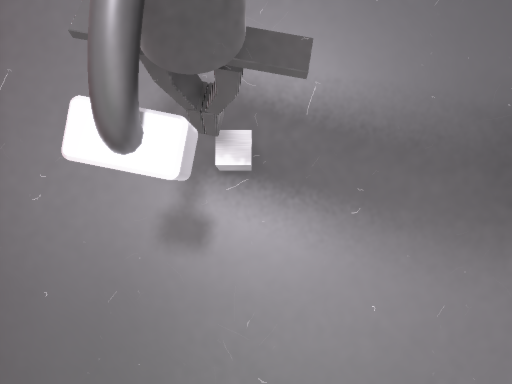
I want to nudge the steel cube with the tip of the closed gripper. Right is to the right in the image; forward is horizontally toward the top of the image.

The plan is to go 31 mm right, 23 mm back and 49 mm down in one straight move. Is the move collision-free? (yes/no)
no
